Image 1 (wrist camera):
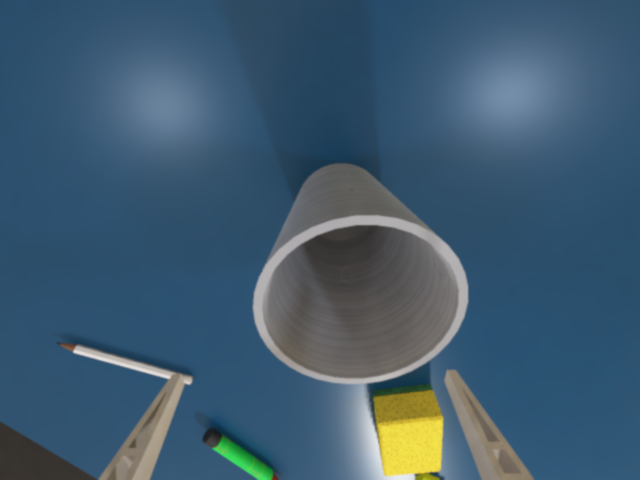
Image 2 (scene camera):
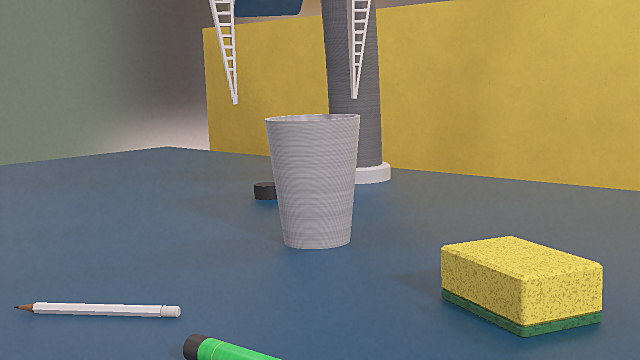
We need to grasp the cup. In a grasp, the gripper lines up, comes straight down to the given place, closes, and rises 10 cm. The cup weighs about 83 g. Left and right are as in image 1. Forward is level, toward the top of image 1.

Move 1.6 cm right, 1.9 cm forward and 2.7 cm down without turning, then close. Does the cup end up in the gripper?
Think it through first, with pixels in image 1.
Open fingertips: (235, 293) and (468, 291)
Their height above the table: 9.8 cm
Way in: clear.
The fingers overlap it by 1.1 cm from their tips.
Width at the pads: 8.2 cm
Once gripped, the pads press on it head-on.
Weight: about 83 g
Center of mass: (347, 242), 0.2 cm horizontally from the middle of where it's gripped
The pads can hold that.
Answer: Yes.
